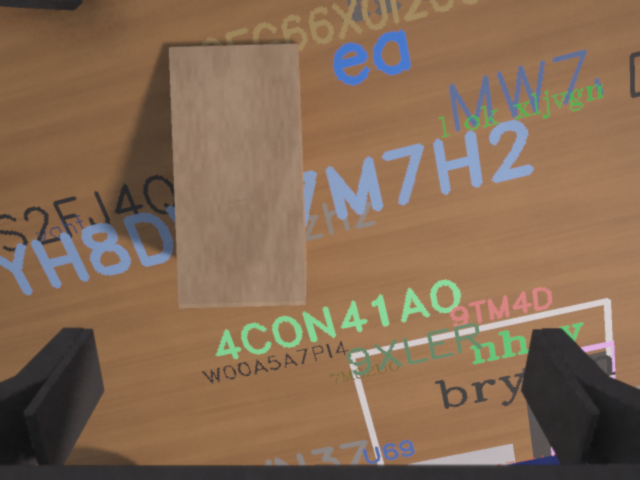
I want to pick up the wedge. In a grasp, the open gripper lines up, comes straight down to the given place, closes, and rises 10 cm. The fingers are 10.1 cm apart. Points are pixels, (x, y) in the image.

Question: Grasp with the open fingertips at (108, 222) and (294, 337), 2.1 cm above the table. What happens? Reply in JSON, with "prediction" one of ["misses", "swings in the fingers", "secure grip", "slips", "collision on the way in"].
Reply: {"prediction": "slips"}
